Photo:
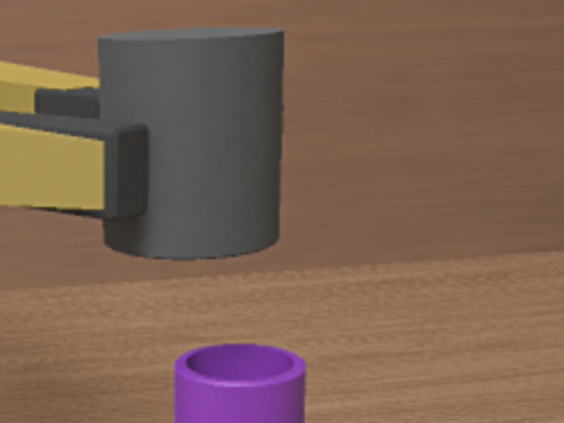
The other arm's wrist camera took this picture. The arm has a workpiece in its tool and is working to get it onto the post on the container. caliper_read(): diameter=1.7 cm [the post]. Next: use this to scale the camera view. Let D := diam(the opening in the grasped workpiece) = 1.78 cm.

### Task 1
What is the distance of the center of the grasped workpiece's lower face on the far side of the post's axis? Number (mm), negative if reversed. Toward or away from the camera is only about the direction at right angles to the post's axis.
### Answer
3.3
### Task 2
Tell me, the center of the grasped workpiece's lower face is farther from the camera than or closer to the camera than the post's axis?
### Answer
Farther
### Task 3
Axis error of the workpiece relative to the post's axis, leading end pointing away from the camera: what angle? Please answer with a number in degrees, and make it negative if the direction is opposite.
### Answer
0
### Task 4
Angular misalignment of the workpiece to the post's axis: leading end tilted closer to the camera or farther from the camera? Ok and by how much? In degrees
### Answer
0 deg
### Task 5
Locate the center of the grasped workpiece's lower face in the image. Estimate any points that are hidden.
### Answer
(190,239)
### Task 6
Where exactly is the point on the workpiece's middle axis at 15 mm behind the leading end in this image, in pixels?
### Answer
(190,121)
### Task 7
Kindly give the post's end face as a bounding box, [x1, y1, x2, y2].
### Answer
[173, 342, 305, 383]
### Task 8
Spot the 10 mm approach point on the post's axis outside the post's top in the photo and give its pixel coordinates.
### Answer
(240,287)
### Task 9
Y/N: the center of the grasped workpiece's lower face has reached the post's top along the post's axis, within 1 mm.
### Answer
No
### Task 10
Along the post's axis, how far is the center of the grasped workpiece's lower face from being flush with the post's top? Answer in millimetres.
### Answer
15.5 mm
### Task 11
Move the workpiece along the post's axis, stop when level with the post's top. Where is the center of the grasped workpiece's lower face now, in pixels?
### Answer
(190,354)
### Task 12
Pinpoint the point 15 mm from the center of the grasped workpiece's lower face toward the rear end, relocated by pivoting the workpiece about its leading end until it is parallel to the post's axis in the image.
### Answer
(190,121)
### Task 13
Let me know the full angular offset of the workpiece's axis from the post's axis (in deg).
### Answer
0
